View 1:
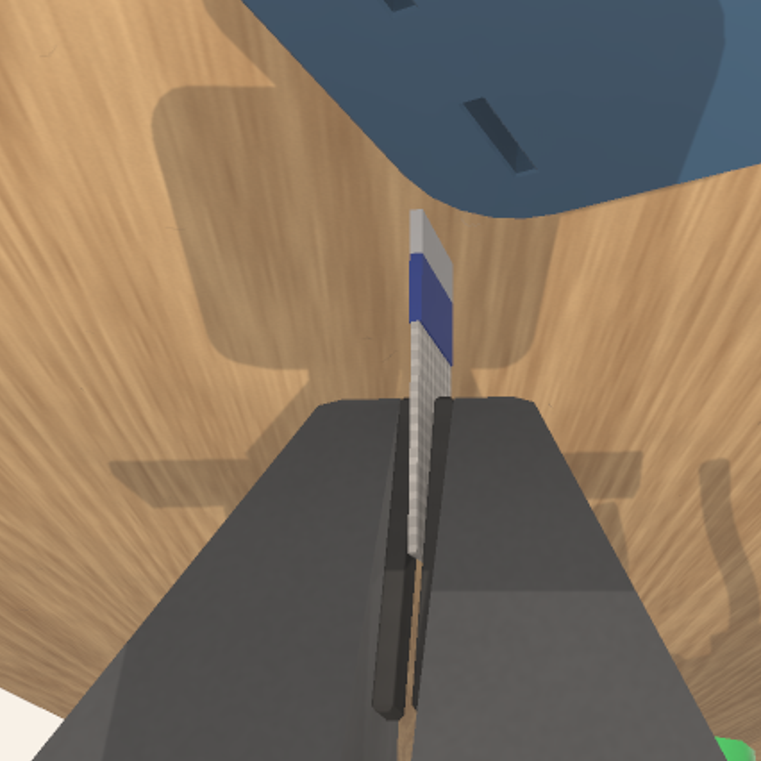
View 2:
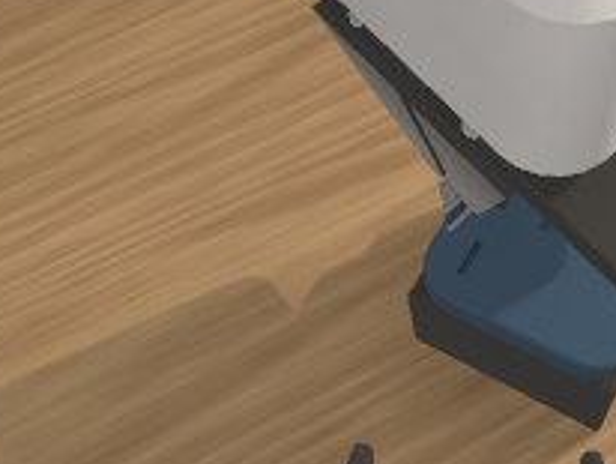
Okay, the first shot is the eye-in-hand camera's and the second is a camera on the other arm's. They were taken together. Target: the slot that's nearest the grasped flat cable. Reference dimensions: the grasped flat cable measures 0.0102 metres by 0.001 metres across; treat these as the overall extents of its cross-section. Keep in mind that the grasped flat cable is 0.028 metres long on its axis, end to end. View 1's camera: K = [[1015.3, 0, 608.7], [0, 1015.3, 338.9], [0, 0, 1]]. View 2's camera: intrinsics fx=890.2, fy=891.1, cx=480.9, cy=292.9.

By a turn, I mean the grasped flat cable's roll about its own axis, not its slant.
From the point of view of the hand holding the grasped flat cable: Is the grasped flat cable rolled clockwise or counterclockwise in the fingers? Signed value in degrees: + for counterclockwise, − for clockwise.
6
